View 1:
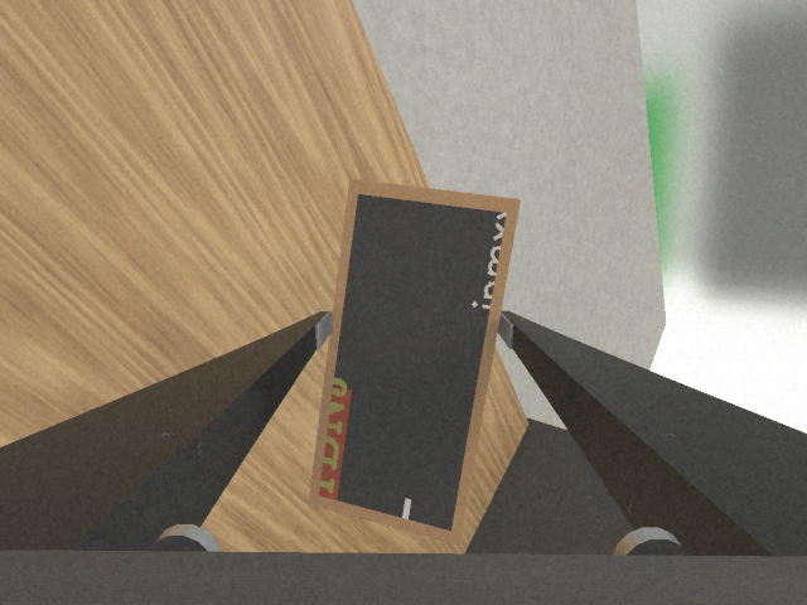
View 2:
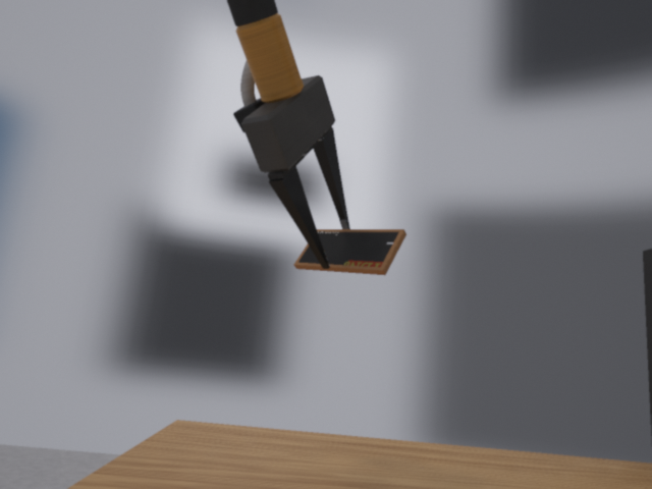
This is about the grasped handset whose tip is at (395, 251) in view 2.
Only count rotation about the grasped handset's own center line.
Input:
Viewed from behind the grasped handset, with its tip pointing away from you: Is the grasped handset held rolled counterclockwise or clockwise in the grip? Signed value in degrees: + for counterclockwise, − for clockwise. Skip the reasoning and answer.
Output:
-10.7
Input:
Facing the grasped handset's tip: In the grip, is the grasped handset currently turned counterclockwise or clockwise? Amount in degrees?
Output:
10.7° counterclockwise
